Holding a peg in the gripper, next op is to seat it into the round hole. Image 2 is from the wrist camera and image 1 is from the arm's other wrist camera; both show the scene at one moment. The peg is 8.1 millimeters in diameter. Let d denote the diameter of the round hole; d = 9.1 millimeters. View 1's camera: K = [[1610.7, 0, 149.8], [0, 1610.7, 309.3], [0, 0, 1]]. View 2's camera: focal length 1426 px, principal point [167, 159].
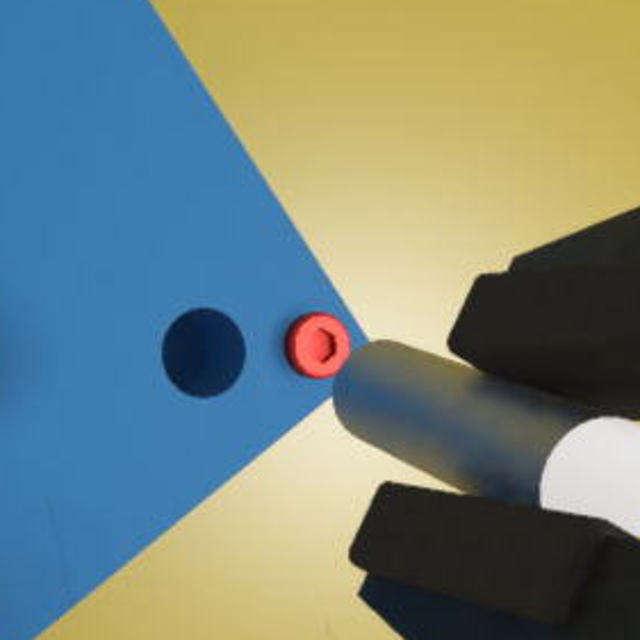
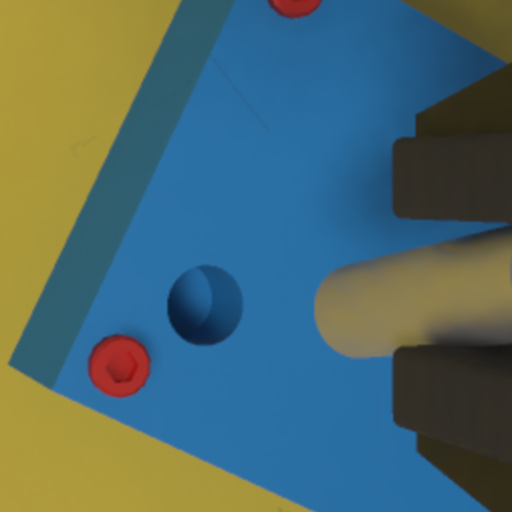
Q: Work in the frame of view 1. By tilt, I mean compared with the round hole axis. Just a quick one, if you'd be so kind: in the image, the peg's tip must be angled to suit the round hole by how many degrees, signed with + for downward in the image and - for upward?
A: +8°

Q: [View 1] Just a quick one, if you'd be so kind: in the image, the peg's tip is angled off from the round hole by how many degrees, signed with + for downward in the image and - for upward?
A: -8°

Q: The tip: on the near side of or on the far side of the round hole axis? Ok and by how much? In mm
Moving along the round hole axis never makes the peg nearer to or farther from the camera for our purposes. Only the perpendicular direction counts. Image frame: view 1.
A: 1.0 mm to the near side

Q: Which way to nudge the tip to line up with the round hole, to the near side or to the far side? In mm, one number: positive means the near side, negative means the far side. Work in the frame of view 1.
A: -1.0

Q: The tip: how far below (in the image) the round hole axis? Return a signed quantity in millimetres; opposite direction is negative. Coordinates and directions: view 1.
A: 2.4

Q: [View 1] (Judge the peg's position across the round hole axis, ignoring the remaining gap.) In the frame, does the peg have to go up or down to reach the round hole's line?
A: It has to go up in the frame.

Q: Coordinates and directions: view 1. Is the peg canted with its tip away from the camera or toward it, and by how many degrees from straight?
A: Tip away from the camera, 4°
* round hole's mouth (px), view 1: [204, 352]
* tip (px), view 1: [381, 391]
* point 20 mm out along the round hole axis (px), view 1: [287, 356]
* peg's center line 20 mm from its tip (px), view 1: [506, 445]
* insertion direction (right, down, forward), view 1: [-0.34, 0.01, 0.94]
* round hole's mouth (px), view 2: [205, 305]
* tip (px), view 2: [357, 310]
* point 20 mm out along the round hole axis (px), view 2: [272, 321]
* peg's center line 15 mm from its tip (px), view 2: [441, 296]
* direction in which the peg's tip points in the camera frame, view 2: [-0.30, 0.17, 0.94]
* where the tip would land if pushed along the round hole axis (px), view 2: [204, 282]
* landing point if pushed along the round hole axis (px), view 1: [192, 376]

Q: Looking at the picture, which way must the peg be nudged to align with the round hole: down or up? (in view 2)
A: Down
